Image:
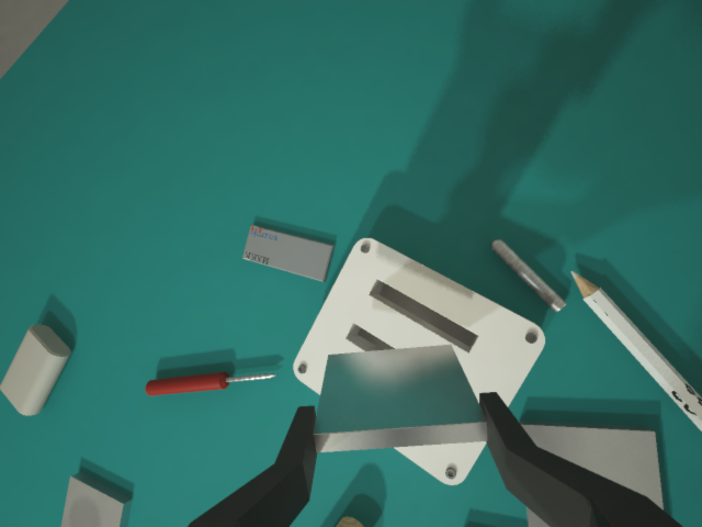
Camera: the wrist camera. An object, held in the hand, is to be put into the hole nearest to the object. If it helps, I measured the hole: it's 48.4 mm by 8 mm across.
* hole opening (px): (395, 359)
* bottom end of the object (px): (389, 356)
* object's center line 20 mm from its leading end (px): (393, 386)
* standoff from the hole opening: 19.2 mm
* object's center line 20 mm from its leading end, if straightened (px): (375, 366)
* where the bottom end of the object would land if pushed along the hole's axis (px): (400, 349)
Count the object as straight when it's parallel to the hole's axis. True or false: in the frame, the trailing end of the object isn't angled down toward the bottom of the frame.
False
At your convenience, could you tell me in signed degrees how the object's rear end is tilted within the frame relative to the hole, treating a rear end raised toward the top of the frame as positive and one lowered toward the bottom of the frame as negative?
-19°
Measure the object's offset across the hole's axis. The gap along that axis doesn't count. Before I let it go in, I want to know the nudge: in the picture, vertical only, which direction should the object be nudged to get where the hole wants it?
Down
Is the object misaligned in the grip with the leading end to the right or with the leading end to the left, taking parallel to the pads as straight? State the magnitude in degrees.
0 degrees
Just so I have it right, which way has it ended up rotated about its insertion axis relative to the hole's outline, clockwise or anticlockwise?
Anticlockwise
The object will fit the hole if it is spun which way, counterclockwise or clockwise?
clockwise
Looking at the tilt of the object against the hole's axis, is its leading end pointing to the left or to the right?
left
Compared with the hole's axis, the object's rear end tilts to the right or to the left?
right
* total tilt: 26 degrees
